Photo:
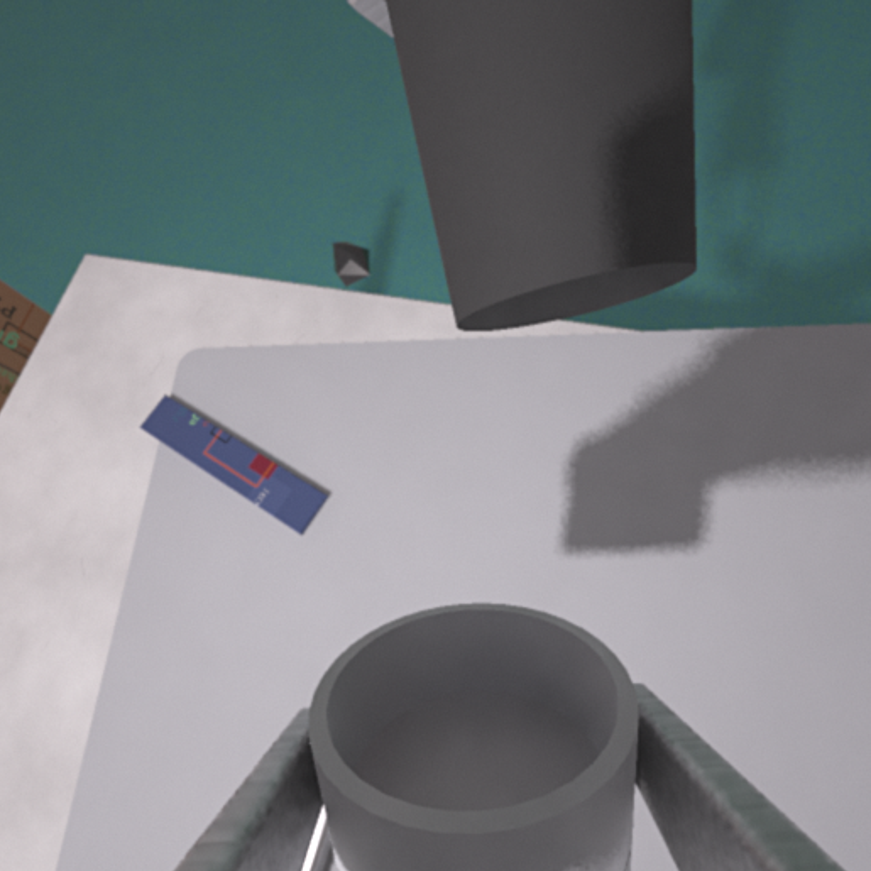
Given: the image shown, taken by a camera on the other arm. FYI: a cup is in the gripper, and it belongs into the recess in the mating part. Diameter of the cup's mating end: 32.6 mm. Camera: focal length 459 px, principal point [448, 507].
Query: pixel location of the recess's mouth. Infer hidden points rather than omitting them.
[469, 681]
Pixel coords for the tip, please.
[568, 303]
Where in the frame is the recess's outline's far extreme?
[478, 609]
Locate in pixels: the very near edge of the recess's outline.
[453, 810]
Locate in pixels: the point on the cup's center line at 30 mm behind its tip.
[538, 57]
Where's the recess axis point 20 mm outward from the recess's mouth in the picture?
[460, 571]
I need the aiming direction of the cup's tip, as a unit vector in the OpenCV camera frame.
[0.19, 0.96, 0.22]
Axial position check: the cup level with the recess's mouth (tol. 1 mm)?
No
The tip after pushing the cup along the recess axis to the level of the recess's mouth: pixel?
[569, 648]
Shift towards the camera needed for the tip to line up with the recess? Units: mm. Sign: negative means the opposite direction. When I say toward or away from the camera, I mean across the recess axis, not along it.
9.2
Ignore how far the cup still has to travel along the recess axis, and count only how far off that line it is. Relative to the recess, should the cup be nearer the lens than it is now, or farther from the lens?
Nearer
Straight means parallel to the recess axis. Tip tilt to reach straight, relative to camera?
4° away from the camera.
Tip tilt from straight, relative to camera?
4° toward the camera.
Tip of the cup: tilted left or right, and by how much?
Right by 7°
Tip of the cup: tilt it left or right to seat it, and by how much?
Left by 7°
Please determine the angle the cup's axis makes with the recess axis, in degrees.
7°
